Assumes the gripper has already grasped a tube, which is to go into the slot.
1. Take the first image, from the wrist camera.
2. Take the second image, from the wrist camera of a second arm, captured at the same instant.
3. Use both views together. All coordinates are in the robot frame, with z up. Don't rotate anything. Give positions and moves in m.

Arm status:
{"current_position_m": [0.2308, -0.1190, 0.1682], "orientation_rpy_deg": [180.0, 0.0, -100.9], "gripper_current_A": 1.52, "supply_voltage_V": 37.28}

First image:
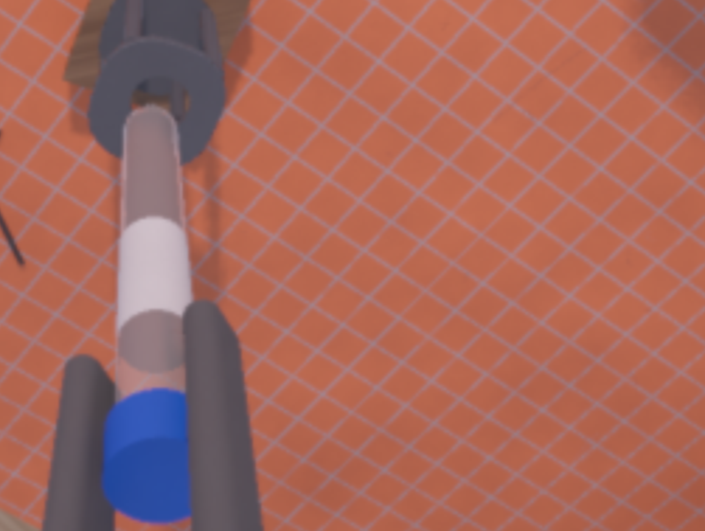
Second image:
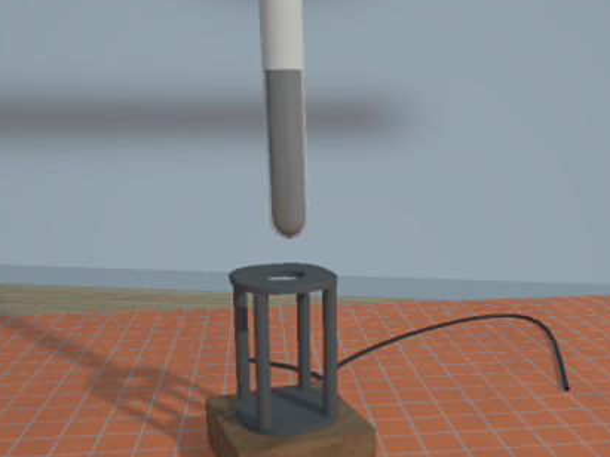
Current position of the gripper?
[0.2308, -0.1190, 0.1682]
